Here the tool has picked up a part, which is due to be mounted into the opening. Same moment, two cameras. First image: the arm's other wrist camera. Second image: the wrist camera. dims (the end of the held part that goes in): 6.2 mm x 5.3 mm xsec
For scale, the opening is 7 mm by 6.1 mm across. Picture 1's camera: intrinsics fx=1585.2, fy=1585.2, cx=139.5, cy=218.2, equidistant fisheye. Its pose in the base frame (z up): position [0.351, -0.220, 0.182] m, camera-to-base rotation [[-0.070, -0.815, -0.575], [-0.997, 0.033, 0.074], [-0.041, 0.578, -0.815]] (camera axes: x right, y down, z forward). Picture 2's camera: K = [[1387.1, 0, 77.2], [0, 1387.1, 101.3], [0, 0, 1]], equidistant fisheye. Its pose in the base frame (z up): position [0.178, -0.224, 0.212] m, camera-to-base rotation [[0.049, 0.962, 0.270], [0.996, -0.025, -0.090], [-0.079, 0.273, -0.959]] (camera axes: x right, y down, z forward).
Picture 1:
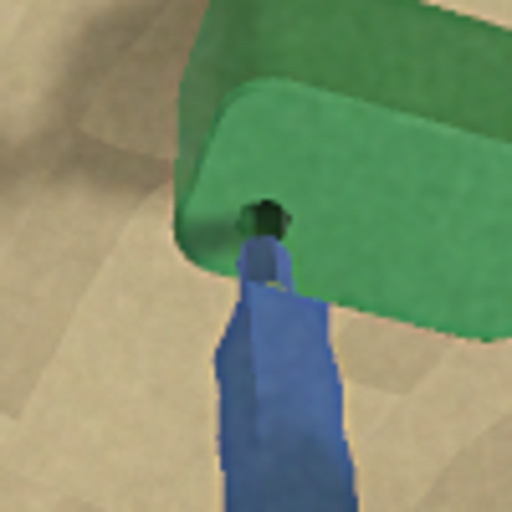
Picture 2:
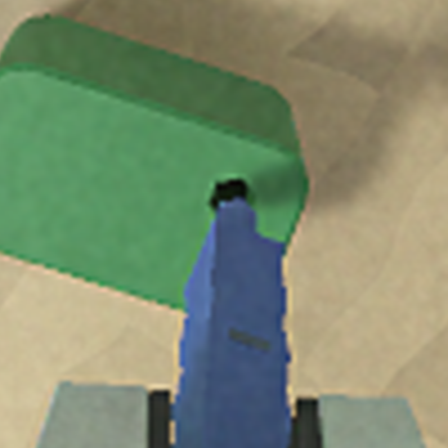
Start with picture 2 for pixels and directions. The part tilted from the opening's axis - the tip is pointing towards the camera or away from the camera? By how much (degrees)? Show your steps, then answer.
If it were straight, the part would be seen about 21° from end-on
It's seen about 25° from end-on
Its tail end leans 25 - 21 = 4° away from the camera, so its tip points towards the camera
Answer: 4° towards
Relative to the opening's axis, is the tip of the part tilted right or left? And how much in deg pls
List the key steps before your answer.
Tip at (235, 217)
50 mm back along its center line: (230, 422)
If it were straight, that would be at (248, 393)
The difference has a component of 20.4 px left
At about 9.95 px/mm, that's 20.4 / 9.95 = 2.1 mm
Its tail end leans asin(2.1 / 50) = 2° that way, so its tip points right
Answer: 2° right
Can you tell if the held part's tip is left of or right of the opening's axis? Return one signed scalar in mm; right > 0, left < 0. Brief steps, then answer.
Tip at (235, 217), opening at (232, 200)
Gap along the axis ≈ 6.6 mm
Pushed straight in, it lands at (233, 200)
Its miss has a component of 1.3 px right
Scale that way ≈ 7.25 px/mm
Offset = 1.3 / 7.25 = 0.2 mm
Answer: 0.2
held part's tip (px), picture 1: (262, 256)
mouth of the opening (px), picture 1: (263, 222)
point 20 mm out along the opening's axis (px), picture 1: (267, 331)
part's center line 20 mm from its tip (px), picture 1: (273, 361)
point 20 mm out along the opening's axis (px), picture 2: (236, 255)
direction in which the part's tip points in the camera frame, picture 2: [0.11, -0.34, 0.93]
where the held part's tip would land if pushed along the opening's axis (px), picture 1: (261, 222)
